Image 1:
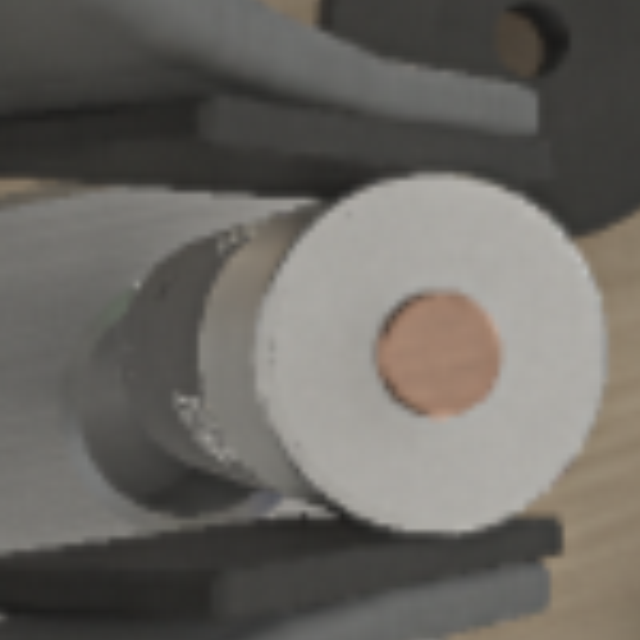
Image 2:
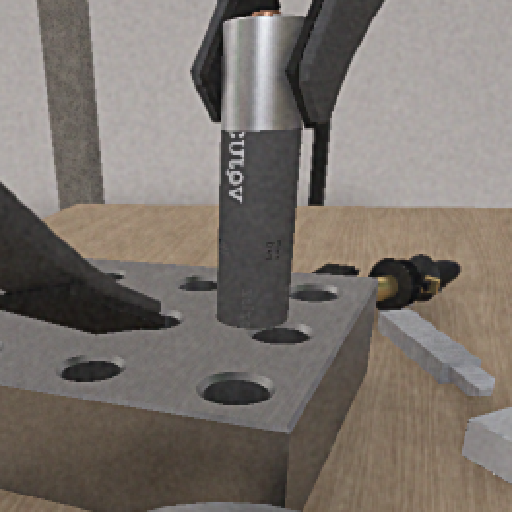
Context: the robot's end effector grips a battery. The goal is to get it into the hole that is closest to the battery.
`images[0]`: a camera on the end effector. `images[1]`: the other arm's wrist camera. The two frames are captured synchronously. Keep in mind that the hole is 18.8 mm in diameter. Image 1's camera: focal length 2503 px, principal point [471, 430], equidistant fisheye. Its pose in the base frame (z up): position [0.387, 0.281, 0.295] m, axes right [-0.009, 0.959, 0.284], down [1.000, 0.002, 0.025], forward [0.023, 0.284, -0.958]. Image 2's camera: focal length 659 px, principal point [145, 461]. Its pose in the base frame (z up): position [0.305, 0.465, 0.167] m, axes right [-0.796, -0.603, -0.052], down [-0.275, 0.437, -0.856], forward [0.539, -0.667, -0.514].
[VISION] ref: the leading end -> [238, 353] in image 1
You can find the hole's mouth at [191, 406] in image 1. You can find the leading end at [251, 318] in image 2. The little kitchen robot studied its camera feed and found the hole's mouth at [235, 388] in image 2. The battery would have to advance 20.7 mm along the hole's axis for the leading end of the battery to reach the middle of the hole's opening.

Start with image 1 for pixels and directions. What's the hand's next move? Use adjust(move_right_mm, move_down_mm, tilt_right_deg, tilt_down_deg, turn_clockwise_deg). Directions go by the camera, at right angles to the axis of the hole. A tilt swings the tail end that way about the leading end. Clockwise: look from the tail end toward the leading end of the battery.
adjust(0.1, 4.3, 2, 0, 0)
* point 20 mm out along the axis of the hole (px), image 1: [238, 410]
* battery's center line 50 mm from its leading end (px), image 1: [374, 353]
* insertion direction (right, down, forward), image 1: [-0.28, -0.02, 0.96]
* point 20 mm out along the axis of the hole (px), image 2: [237, 318]
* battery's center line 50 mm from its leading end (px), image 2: [262, 99]
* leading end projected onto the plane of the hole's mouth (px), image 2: [249, 391]
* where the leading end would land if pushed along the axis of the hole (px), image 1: [190, 354]
